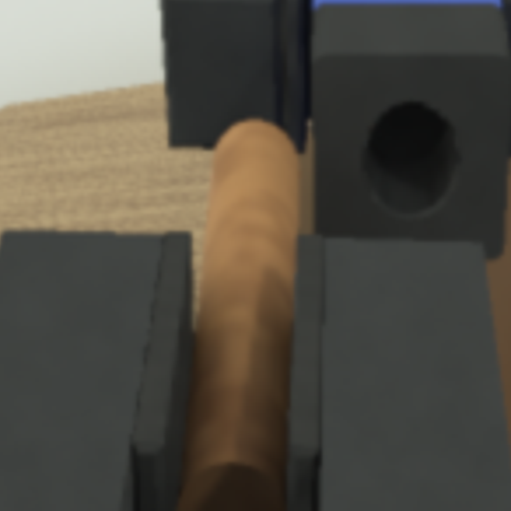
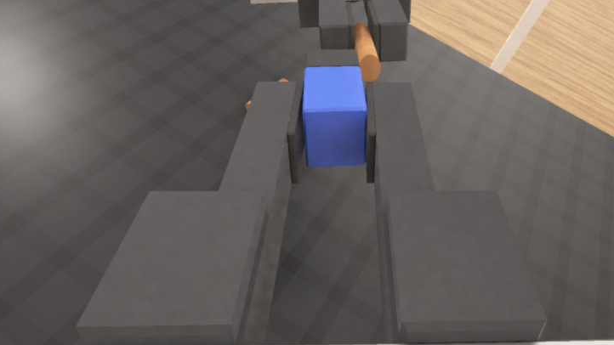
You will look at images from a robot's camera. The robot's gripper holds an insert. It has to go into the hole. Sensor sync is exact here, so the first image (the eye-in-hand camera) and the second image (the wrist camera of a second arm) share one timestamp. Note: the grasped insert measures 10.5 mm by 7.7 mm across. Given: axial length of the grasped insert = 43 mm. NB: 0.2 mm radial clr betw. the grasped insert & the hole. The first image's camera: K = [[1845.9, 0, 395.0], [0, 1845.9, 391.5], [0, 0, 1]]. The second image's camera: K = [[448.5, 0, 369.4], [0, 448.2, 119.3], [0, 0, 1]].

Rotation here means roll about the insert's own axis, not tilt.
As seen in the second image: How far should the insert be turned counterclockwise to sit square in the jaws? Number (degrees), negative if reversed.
0.7
